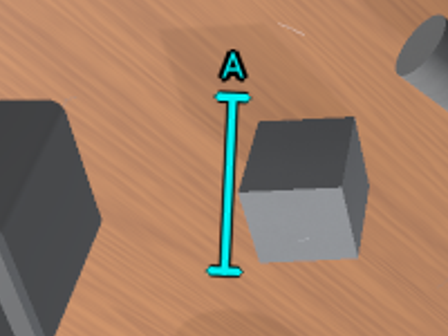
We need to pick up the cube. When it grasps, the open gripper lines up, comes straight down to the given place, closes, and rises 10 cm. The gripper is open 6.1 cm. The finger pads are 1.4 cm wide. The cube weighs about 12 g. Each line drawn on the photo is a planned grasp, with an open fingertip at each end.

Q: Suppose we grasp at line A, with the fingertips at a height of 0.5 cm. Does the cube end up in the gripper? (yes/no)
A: no
